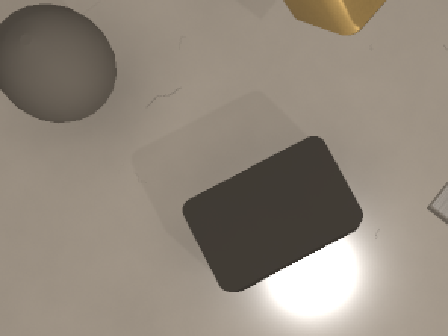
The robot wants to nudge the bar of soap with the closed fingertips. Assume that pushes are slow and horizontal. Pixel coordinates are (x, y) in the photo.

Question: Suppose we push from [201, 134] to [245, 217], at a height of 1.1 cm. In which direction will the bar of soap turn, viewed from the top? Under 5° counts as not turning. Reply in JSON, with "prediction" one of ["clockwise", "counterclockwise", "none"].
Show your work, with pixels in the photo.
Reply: In the photo, it goes mostly down.
The center of mass is at [274, 215].
The push's line passes left of the center of mass.
Pushing down, left of the center of mass, turns it counterclockwise.
Answer: {"prediction": "counterclockwise"}
